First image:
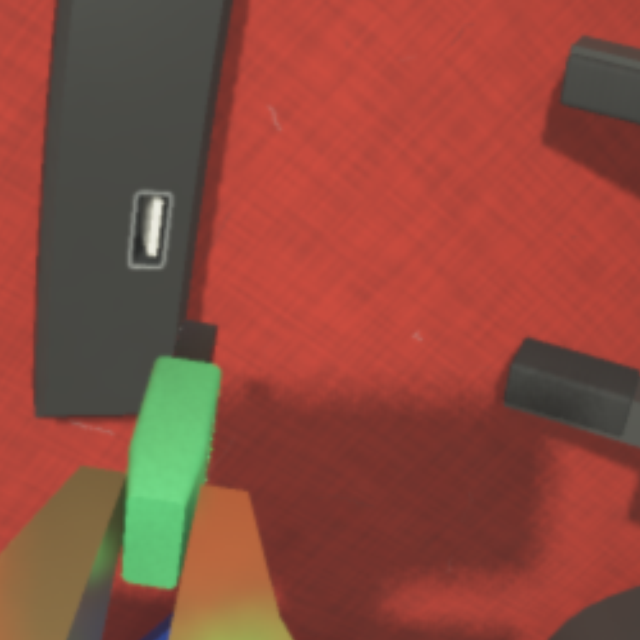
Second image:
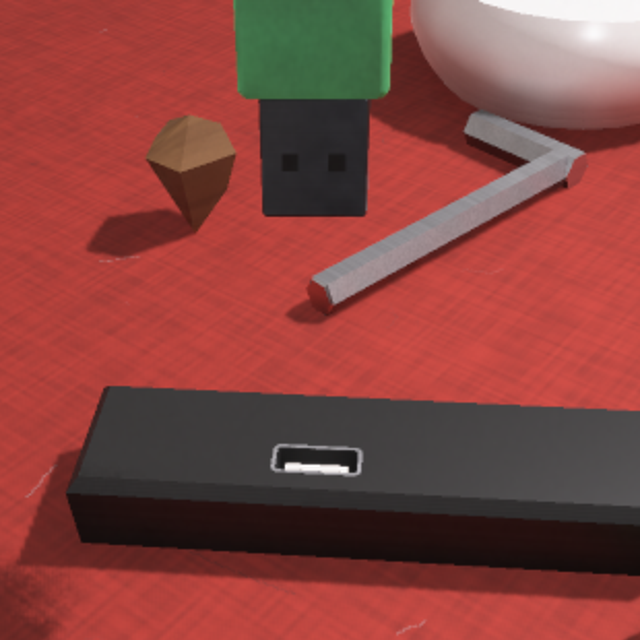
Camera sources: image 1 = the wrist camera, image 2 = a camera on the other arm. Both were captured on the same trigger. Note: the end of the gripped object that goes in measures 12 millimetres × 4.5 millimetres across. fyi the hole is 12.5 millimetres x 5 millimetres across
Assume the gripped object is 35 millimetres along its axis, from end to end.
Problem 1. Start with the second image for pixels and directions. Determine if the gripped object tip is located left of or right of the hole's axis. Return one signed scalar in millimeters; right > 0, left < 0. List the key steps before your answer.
Leading end at (315, 213), hole at (316, 459)
Gap along the axis ≈ 39.5 mm
Pushed straight in, it lands at (317, 464)
Its miss has a component of 0.9 px right
Scale that way ≈ 6.56 px/mm
Offset = 0.9 / 6.56 = 0.1 mm
Answer: 0.1
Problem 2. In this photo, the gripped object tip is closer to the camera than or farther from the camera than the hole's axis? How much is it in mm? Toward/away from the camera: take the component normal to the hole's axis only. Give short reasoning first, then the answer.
The second image: leading end at (315, 213), hole at (316, 459)
The first image: leading end at (195, 360), hole at (149, 230)
Let g be the gap along the axis, d the offset away from the second image's camera, and s the offset to the right in the second image
s ≈ 0.1 mm
In the second image it looks 28.5 mm out along the axis: 0.74 g + 0.67 d = 28.5
In the first image it looks 1.0 mm across the axis (right is positive): -0.97 d + 0.25 s = 1.0
Solving: g = 39.4 mm, d = -1.0 mm
Answer: Closer, 1.0 mm
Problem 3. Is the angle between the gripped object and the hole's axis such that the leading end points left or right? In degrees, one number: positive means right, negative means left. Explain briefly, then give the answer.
Leading end at (315, 213)
20 mm back along its center line: (314, 7)
If it were straight, that would be at (313, 19)
The difference has a component of 0.7 px right
At about 9.79 px/mm, that's 0.7 / 9.79 = 0.1 mm
Its tail end leans asin(0.1 / 20) = 0° that way
Answer: 0
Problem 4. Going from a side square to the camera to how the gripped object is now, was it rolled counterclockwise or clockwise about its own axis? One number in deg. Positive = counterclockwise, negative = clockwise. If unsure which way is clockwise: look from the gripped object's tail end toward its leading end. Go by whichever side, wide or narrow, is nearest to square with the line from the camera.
-5
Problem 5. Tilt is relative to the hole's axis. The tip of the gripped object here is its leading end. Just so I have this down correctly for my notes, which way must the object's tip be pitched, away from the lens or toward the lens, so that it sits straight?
Away
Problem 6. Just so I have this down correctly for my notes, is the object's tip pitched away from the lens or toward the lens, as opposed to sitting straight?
Toward
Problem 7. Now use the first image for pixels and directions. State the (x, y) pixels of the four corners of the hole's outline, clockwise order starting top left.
(138, 194), (169, 195), (161, 265), (130, 265)
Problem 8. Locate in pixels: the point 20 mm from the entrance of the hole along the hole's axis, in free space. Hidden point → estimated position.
(166, 289)
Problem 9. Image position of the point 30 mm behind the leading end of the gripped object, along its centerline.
(159, 513)
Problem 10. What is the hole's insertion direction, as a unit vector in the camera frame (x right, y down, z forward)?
[-0.29, -0.65, 0.70]
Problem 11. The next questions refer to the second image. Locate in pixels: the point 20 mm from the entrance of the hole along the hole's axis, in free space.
(315, 348)
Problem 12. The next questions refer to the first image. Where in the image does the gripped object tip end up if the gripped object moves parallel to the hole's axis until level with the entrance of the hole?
(156, 229)
